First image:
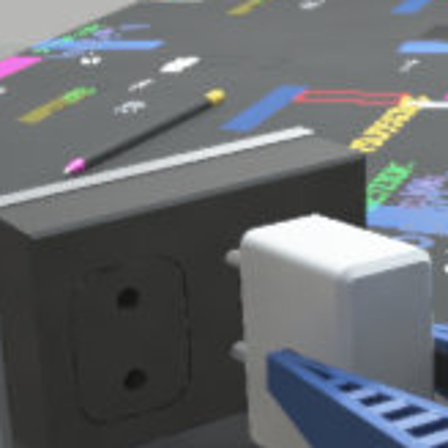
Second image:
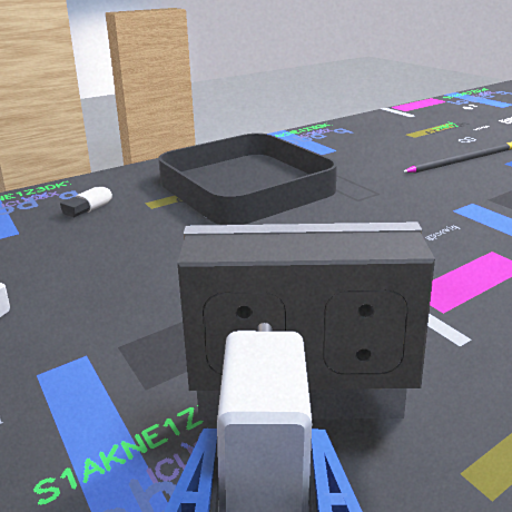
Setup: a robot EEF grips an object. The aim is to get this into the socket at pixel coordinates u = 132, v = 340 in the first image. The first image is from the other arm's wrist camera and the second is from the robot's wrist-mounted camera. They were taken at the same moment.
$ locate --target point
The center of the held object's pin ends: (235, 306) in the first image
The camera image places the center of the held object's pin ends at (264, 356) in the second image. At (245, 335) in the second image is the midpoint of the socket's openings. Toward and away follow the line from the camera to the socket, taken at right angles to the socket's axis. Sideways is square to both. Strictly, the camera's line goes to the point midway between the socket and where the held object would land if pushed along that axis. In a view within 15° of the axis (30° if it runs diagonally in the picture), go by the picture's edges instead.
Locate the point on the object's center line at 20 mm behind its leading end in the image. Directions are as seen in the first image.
(297, 335)
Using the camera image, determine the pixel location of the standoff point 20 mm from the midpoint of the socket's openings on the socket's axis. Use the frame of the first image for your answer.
(180, 373)
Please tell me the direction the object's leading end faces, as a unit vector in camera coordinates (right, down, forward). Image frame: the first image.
[-0.38, -0.16, 0.91]
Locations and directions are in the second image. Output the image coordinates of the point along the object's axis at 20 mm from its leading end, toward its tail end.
(264, 406)
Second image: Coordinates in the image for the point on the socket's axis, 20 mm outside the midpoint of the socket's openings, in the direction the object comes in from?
(242, 375)
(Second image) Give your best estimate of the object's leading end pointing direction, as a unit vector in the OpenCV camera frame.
[0.00, -0.32, 0.95]
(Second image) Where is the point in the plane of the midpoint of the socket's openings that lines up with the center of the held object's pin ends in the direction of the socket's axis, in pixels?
(264, 296)
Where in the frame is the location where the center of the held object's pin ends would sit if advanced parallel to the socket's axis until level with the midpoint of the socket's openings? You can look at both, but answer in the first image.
(155, 263)
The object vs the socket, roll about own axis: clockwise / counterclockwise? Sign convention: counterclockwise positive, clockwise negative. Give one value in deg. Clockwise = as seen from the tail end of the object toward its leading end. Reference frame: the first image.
-2
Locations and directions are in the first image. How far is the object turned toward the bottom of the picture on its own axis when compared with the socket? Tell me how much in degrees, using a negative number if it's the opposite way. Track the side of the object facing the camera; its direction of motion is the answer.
-2
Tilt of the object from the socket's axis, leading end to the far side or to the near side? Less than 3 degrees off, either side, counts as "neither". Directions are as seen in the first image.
neither
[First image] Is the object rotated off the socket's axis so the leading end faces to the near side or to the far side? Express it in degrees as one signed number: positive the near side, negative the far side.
-1
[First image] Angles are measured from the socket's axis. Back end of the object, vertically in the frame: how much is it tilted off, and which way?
2°, up
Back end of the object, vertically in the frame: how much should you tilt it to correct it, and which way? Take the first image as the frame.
2°, down
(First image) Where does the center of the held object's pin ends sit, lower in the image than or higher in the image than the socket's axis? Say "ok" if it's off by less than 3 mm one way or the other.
higher
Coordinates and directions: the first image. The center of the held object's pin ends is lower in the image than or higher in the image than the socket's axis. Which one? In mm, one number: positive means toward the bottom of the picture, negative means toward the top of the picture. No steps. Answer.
-17.1
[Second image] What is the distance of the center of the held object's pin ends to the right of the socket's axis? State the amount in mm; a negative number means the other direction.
6.3
